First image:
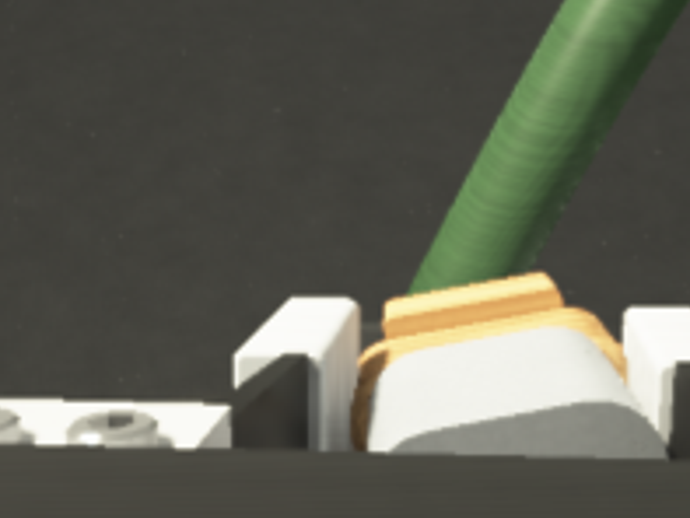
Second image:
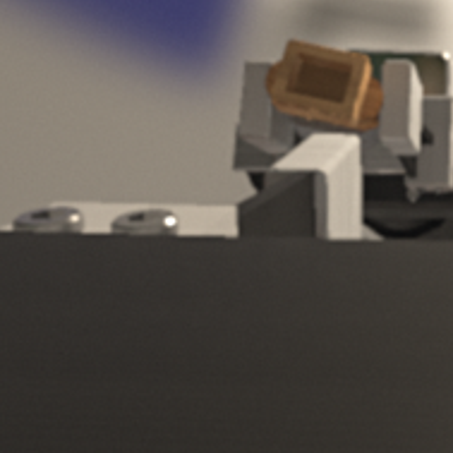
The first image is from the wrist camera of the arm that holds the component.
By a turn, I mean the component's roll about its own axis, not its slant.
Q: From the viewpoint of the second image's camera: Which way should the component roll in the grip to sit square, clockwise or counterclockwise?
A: counterclockwise
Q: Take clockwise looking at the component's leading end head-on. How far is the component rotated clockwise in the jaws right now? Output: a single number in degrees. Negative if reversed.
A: 11
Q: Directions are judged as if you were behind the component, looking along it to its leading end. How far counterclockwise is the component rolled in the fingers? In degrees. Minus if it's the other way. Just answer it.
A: 11
